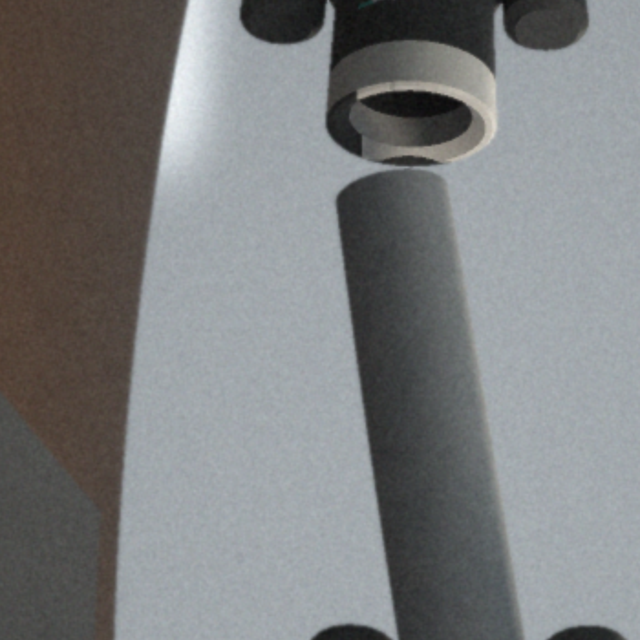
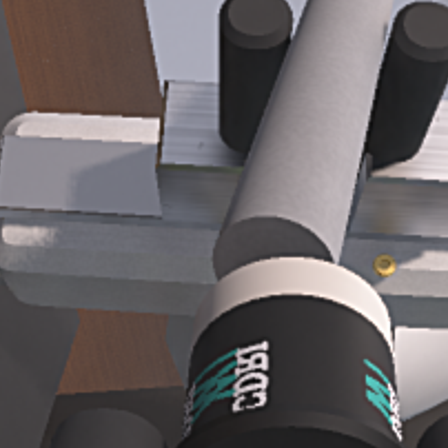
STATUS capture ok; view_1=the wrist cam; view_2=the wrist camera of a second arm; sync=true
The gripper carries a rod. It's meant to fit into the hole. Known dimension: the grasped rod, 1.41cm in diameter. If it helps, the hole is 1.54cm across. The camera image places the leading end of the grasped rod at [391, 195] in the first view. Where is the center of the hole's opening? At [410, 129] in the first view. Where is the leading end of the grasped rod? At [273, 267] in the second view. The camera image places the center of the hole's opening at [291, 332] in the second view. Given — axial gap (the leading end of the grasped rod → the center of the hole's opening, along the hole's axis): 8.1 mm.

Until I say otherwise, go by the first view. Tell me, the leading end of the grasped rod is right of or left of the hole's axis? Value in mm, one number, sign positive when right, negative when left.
-2
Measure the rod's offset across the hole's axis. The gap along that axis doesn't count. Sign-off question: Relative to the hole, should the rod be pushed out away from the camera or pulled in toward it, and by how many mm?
In toward the camera, 3 mm
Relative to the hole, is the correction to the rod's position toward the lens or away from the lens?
Toward the lens
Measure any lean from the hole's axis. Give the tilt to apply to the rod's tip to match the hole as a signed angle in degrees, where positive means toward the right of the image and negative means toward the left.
+9°
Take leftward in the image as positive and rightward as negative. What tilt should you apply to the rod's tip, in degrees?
-9°
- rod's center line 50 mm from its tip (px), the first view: [455, 604]
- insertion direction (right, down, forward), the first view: [0.01, -0.99, 0.15]
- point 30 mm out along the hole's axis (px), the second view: [291, 178]
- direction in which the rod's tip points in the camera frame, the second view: [-0.16, 0.57, -0.80]
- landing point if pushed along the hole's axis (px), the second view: [272, 314]
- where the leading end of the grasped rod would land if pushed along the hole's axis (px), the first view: [393, 139]
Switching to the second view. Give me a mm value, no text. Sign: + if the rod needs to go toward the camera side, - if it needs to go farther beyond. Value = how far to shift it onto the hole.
-3
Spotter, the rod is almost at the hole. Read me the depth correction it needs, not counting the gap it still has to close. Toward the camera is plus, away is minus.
-3 mm
